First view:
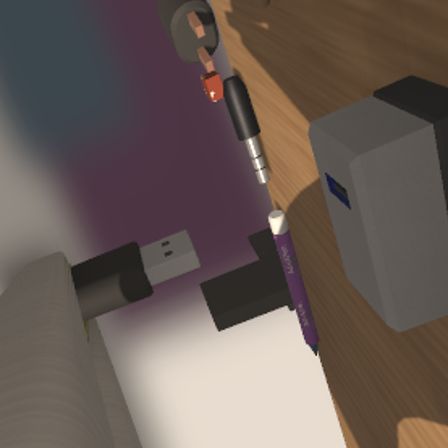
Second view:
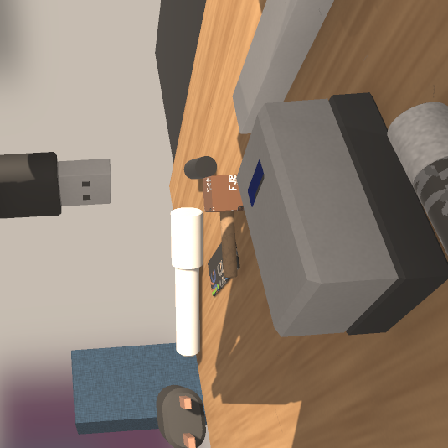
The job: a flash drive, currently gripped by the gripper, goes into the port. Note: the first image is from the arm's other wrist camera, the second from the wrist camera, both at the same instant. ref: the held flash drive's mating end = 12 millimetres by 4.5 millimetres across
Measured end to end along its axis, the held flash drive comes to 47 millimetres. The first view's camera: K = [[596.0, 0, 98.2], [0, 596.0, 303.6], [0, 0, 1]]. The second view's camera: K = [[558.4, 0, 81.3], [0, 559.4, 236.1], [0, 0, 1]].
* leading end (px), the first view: [193, 247]
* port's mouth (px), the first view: [337, 190]
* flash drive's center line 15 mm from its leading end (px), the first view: [132, 271]
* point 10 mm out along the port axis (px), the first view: [294, 208]
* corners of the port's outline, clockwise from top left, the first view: [324, 171], [346, 189], [351, 210], [329, 191]
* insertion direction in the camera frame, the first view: [0.91, -0.37, -0.18]
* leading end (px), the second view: [110, 181]
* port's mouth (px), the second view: [255, 184]
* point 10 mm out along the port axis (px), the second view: [213, 187]
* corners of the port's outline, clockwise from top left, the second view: [259, 158], [264, 176], [251, 208], [247, 190]
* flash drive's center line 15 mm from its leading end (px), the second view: [46, 185]
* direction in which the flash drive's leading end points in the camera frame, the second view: [1.00, -0.06, -0.01]
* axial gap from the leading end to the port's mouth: 34.2 mm
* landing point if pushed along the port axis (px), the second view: [256, 171]
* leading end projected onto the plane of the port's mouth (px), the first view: [339, 186]
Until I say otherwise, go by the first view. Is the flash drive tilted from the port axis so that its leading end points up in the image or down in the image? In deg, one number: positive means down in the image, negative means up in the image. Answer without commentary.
1
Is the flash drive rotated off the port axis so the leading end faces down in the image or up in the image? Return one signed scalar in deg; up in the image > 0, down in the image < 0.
-1
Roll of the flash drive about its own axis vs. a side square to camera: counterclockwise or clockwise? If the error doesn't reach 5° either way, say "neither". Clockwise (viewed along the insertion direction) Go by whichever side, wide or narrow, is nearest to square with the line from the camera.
clockwise
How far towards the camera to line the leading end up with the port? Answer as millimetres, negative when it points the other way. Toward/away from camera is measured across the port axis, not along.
-3.0
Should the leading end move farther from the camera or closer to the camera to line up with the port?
farther
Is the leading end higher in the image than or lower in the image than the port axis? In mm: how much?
0.6 mm higher
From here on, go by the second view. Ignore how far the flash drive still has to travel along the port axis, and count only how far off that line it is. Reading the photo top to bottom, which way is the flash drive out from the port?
Toward the top
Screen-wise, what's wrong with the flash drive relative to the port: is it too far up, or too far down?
It's too far up on the screen.
